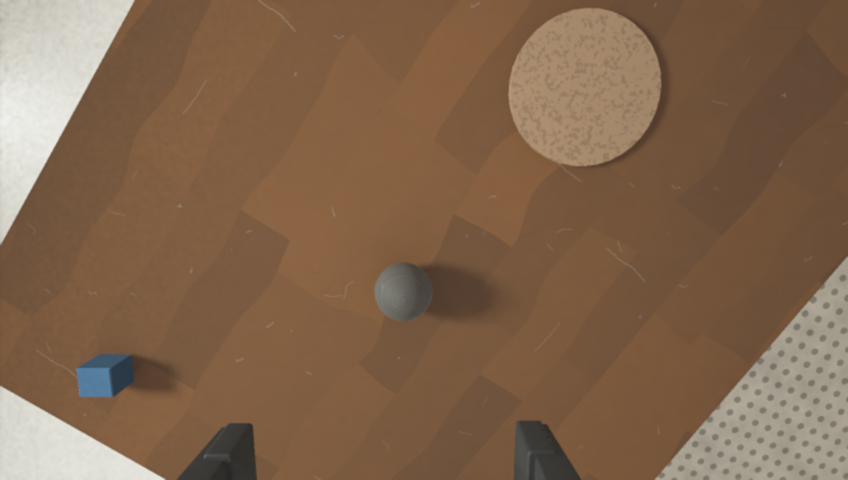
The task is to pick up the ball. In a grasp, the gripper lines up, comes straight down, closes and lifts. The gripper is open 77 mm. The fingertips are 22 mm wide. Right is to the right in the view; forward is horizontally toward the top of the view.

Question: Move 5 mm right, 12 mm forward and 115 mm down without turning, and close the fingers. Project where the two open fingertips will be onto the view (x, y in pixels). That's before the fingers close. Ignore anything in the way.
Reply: (340, 302) and (479, 301)

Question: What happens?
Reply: It slips out of the fingers as they lift.
